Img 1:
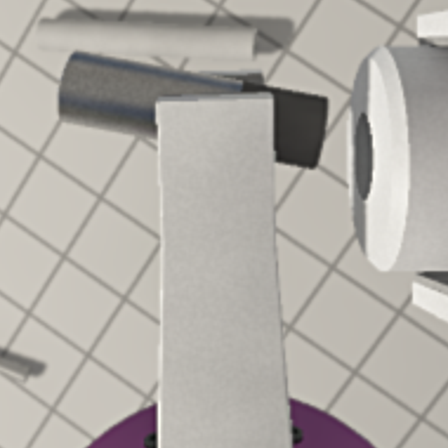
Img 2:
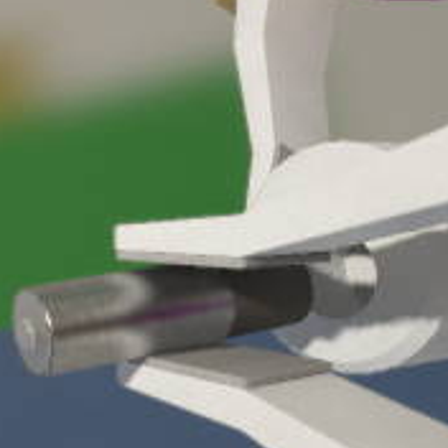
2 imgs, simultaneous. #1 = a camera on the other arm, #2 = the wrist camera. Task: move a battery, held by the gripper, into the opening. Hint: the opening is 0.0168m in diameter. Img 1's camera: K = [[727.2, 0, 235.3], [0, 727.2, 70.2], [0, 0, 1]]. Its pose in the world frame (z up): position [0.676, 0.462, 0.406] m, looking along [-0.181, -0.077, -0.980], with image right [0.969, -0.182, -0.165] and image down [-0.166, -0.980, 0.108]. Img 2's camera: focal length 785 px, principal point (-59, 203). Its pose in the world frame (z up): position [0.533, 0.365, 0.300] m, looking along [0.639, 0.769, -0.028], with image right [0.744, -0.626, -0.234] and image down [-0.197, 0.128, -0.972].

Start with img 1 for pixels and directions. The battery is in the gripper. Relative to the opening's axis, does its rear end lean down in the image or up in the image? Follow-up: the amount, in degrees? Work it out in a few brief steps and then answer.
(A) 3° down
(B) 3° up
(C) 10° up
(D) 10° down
Tip at (322, 133)
50 mm back along its center line: (68, 85)
If it were straight, that would be at (59, 131)
The difference has a component of 46.1 px up in the image
At about 5.22 px/mm, that's 46.1 / 5.22 = 8.8 mm
Its rear end leans asin(8.8 / 50) = 10° that way, so its tip points down in the image
Answer: C

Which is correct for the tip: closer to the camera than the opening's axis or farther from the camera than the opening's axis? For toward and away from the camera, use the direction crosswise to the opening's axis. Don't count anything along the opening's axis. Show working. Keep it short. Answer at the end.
Img 1: tip at (322, 133), opening at (363, 156)
Img 2: tip at (283, 284), opening at (331, 272)
Let g be the gap along the axis, d the offset away from img 1's camera, and s the offset downward in img 1
s ≈ -4.3 mm
In img 1 it looks 7.7 mm out along the axis: 0.98 g + 0.21 d = 7.7
In img 2 it looks 1.4 mm across the axis (down is positive): 0.99 d - 0.14 s = 1.4
Solving: g = 7.7 mm, d = 0.8 mm
Answer: Farther

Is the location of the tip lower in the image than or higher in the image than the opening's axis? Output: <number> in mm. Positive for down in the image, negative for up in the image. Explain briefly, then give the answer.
Tip at (322, 133), opening at (363, 156)
Gap along the axis ≈ 7.7 mm
Pushed straight in, it lands at (362, 133)
Its miss has a component of 22.3 px up in the image
Scale that way ≈ 5.24 px/mm
Offset = 22.3 / 5.24 = 4.3 mm
Answer: -4.3

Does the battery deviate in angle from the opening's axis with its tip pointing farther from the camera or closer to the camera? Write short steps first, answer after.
If it were straight, the battery would be seen about 81° from end-on
It's seen about 84° from end-on
Its rear end leans 84 - 81 = 3° farther from the camera, so its tip points closer to the camera
Answer: Closer
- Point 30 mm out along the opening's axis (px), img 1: (206, 154)
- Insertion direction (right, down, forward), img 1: [1.00, 0.01, 0.04]
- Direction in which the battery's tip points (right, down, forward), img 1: [0.98, 0.18, -0.03]
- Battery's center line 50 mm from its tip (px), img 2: (30, 333)
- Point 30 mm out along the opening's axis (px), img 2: (209, 283)
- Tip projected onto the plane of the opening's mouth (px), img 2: (312, 281)

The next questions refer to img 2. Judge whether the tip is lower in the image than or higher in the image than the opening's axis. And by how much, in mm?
Lower, 1.3 mm

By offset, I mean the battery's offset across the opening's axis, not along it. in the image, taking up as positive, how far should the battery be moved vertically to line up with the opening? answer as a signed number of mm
+1.3 mm

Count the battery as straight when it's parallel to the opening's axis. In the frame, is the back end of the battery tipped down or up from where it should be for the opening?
down

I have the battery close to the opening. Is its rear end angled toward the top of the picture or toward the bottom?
Bottom
